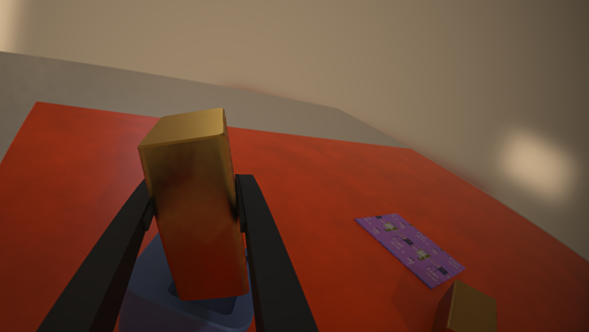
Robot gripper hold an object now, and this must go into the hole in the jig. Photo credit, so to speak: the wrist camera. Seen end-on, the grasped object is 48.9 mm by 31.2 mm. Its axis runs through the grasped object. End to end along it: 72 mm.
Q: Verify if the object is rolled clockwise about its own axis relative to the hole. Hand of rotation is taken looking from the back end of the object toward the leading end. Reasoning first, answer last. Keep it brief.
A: Across its leading end, its midline runs from (184, 268) to (244, 261)
Matched to the hole, that would run from (186, 263) to (244, 266)
So it's rolled about 14° counterclockwise
Answer: No
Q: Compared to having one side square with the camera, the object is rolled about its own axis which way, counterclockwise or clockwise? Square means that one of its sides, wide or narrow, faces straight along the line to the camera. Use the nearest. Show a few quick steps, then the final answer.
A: Across its leading end, its midline runs from (184, 268) to (244, 261)
Square to the camera, that would run from (184, 270) to (244, 259)
So it's rolled about 8° clockwise
Answer: Clockwise
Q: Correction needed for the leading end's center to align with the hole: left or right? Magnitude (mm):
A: Right, 0.2 mm
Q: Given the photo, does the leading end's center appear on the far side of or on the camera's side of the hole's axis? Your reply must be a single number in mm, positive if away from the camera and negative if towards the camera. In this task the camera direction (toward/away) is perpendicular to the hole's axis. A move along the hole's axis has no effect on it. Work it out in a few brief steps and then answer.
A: Leading end at (214, 265), hole at (212, 273)
Gap along the axis ≈ 9.9 mm
Pushed straight in, it lands at (209, 278)
Its miss has a component of 6.0 px towards the camera
Scale that way ≈ 1.29 px/mm
Offset = 6.0 / 1.29 = 4.7 mm
Answer: -4.7
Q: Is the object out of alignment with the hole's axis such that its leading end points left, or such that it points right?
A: Right
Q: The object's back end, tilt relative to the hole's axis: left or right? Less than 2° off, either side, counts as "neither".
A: Left
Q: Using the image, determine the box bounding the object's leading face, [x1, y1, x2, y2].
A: [179, 235, 248, 301]
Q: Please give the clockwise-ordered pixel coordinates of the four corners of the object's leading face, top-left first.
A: (188, 241), (241, 235), (248, 294), (179, 301)
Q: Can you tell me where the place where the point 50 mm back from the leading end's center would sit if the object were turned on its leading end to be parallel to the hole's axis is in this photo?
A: (243, 178)
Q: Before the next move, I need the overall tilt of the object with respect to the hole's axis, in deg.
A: 23°
